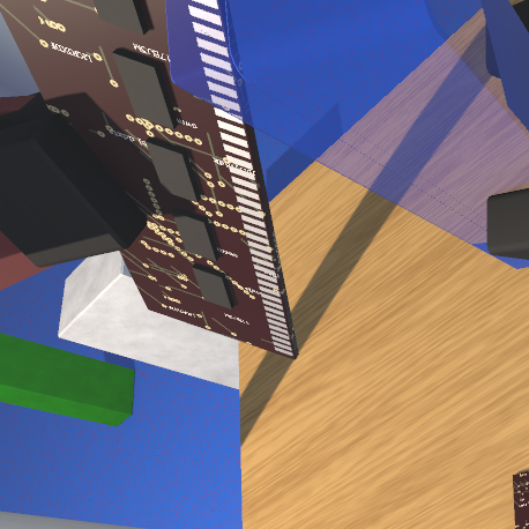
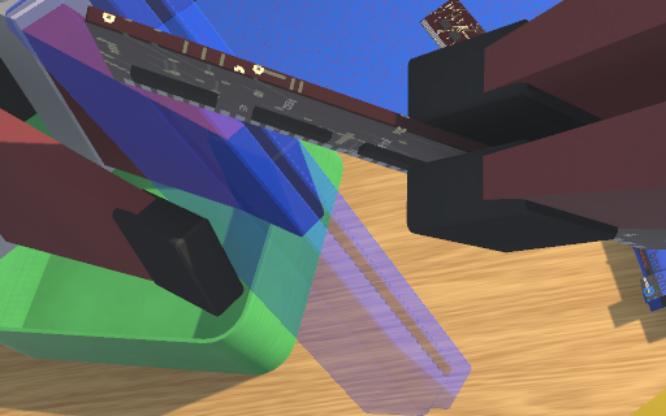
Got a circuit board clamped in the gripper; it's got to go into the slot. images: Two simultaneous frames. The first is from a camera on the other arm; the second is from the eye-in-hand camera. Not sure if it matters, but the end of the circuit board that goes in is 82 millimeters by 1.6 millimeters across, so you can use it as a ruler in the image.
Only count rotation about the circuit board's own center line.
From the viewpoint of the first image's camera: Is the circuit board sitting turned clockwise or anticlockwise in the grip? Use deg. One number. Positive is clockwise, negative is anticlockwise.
-12
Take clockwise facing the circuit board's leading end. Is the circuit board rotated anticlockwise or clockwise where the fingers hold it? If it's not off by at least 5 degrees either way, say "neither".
anticlockwise
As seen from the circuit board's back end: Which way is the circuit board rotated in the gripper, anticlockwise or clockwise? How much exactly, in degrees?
12 degrees clockwise
